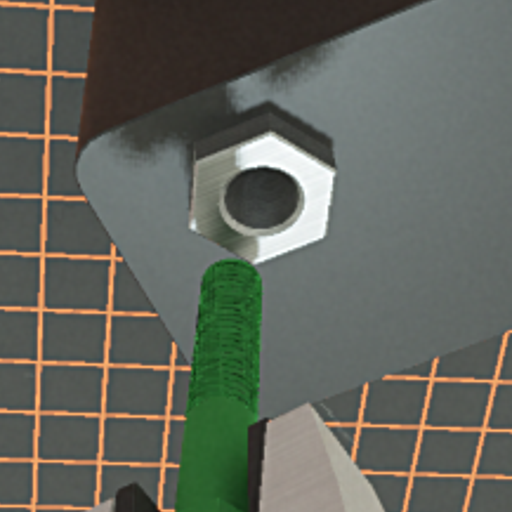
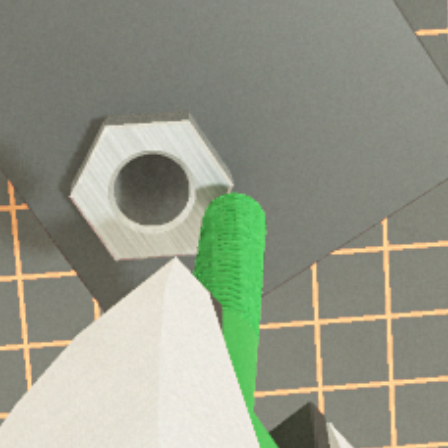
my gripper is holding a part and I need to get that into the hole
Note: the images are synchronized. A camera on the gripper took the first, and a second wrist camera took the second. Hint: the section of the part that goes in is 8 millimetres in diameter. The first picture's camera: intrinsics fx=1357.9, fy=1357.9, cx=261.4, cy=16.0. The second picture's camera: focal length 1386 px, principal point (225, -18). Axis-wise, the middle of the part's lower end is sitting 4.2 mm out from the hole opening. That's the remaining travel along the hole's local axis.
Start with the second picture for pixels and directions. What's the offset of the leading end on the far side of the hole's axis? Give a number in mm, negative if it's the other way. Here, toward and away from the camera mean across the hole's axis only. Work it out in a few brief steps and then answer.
The second picture: leading end at (234, 220), hole at (151, 192)
The first picture: leading end at (232, 284), hole at (262, 201)
Let g be the gap along the axis, d the offset away from the second picture's camera, and s the offset to the right in the second picture
s ≈ 9.8 mm
In the second picture it looks 3.8 mm out along the axis: 0.33 g + 0.94 d - 0.08 s = 3.8
In the first picture it looks 9.9 mm out along the axis: 0.58 g - 0.12 d + 0.81 s = 9.9
Solving: g = 4.1 mm, d = 3.4 mm
Answer: 3.4
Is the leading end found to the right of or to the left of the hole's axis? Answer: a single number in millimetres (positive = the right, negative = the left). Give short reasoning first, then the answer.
Leading end at (234, 220), hole at (151, 192)
Gap along the axis ≈ 4.2 mm
Pushed straight in, it lands at (232, 209)
Its miss has a component of 78.4 px to the right
Scale that way ≈ 8.01 px/mm
Offset = 78.4 / 8.01 = 9.8 mm
Answer: 9.8
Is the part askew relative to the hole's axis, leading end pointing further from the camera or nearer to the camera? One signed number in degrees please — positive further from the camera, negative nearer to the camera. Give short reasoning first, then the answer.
If it were straight, the part would be seen about 21° from end-on
It's seen about 26° from end-on
Its back end leans 26 - 21 = 5° further from the camera, so its leading end points nearer to the camera
Answer: -5
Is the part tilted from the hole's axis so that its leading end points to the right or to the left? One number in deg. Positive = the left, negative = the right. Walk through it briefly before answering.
Leading end at (234, 220)
20 mm back along its center line: (225, 301)
If it were straight, that would be at (246, 285)
The difference has a component of 22.8 px to the left
At about 9.22 px/mm, that's 22.8 / 9.22 = 2.5 mm
Its back end leans asin(2.5 / 20) = 7° that way, so its leading end points to the right
Answer: -7
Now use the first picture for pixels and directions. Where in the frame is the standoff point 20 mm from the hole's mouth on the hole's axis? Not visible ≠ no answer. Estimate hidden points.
(271, 304)
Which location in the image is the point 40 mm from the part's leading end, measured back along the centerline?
(215, 497)
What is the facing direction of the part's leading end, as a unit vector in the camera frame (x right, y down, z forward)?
[0.02, -0.34, 0.94]
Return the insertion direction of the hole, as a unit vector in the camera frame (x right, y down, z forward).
[-0.05, -0.46, 0.89]
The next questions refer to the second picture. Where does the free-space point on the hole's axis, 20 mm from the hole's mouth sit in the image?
(153, 252)
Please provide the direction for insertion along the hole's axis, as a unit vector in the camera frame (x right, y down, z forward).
[-0.06, -0.18, 0.98]
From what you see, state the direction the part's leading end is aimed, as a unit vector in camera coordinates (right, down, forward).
[0.06, -0.27, 0.96]
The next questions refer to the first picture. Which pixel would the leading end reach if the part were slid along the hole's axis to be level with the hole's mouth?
(231, 263)
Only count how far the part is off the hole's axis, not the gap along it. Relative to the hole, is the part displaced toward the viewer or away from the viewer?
Away from the viewer
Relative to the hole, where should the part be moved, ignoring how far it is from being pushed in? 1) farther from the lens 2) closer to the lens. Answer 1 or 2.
2
